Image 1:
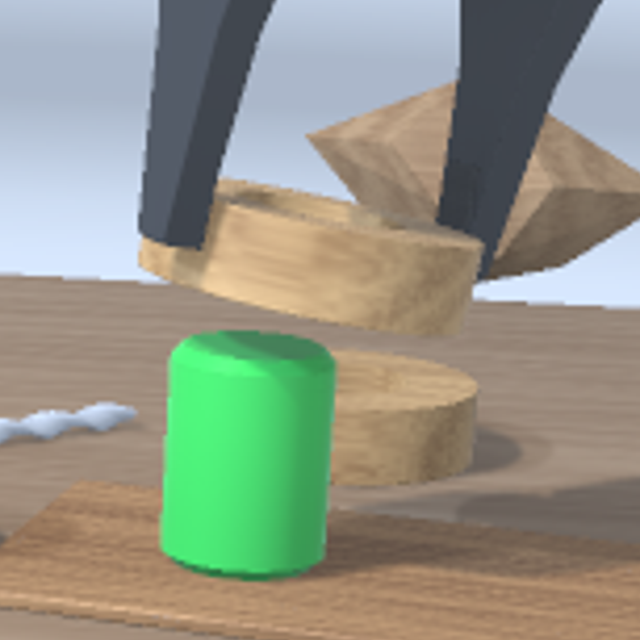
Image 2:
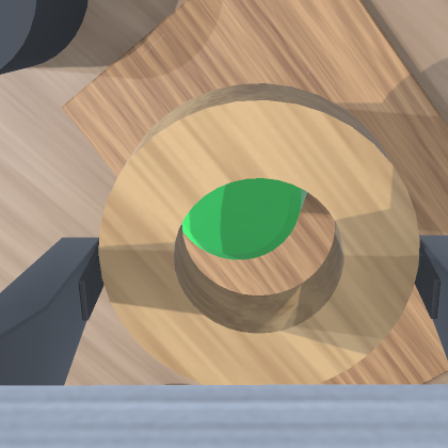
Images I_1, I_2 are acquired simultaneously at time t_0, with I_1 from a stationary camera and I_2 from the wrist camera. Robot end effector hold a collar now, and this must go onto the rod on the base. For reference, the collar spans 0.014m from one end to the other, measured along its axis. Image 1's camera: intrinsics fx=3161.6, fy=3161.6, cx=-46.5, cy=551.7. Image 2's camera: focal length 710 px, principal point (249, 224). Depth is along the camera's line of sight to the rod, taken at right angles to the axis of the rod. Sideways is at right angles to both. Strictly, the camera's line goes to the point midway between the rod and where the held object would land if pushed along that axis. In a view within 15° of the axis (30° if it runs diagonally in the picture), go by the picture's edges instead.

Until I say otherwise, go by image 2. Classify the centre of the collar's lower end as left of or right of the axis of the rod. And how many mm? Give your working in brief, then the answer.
Leading end at (258, 227), rod at (231, 200)
Gap along the axis ≈ 7.6 mm
Pushed straight on, it lands at (265, 214)
Its miss has a component of 35.6 px right
Scale that way ≈ 5.29 px/mm
Offset = 35.6 / 5.29 = 6.7 mm
=> right, 6.7 mm

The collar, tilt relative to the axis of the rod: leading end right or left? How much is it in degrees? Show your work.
Leading end at (258, 227)
10 mm back along its center line: (258, 249)
If it were straight, that would be at (248, 246)
The difference has a component of 10.0 px right
At about 6.02 px/mm, that's 10.0 / 6.02 = 1.7 mm
Its tail end leans asin(1.7 / 10) = 10° that way, so its leading end points left
=> left, 10°
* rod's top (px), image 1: (254, 345)
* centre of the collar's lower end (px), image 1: (299, 296)
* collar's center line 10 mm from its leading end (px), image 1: (313, 233)
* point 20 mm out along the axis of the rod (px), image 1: (262, 217)
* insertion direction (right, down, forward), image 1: [-0.03, 0.96, 0.27]
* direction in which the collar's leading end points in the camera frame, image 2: [0.01, -0.37, 0.93]
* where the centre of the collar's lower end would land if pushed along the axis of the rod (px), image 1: (296, 344)

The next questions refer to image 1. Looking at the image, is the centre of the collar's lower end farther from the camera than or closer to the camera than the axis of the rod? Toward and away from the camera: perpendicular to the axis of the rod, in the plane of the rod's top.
farther

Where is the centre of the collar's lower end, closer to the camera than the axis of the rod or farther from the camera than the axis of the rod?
farther
